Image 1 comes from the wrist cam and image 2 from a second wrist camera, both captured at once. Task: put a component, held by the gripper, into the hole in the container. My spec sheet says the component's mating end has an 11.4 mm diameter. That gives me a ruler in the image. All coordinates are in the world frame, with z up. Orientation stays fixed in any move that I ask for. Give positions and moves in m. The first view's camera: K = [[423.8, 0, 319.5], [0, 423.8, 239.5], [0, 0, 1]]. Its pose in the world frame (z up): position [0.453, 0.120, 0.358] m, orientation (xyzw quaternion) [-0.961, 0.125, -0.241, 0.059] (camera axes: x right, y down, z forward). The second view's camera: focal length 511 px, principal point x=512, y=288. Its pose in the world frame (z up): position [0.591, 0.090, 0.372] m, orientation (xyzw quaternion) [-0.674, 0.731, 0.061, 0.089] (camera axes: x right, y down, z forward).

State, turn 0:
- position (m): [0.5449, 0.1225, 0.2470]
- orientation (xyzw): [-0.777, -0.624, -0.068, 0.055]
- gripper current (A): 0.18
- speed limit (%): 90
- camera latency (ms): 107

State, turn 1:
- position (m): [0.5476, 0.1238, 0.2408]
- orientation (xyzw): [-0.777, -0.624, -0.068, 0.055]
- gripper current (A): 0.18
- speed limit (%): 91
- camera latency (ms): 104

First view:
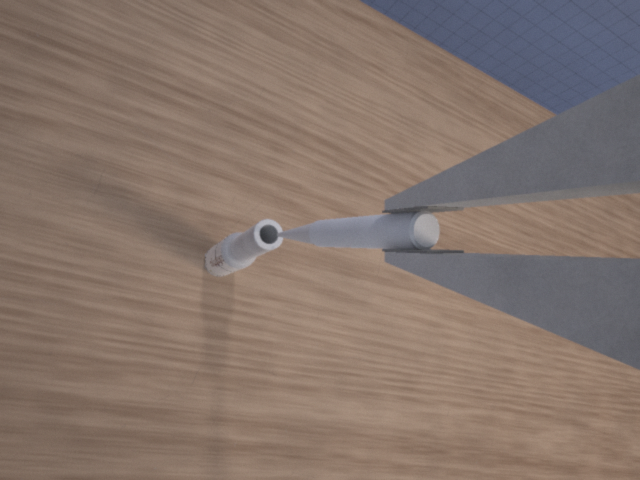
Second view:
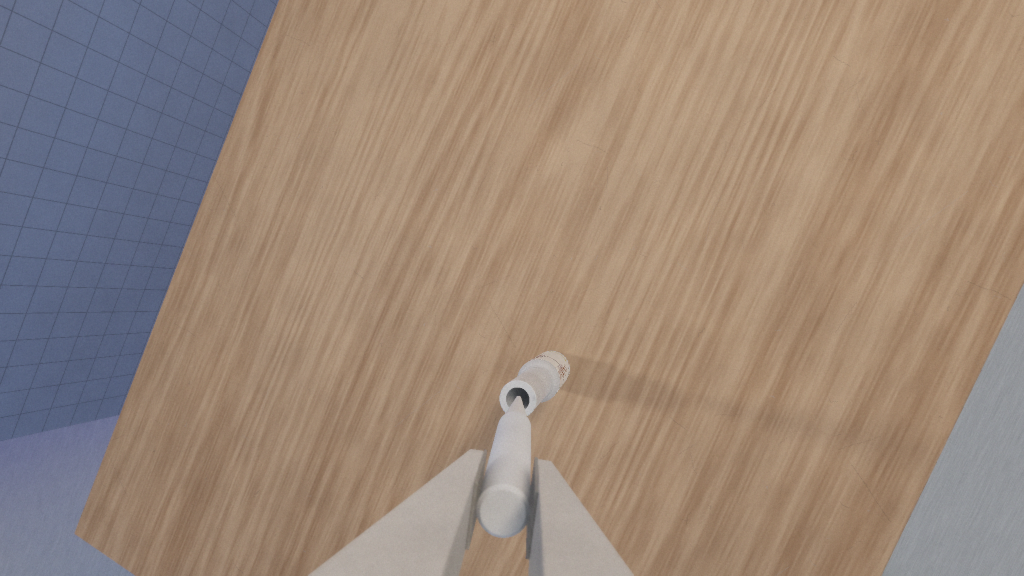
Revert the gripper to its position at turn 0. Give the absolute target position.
[0.5449, 0.1225, 0.2470]
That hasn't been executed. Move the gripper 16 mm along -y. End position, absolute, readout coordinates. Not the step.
[0.5476, 0.1078, 0.2408]
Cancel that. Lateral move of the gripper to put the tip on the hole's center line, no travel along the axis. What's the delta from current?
[-0.0021, 0.0024, 0.0000]
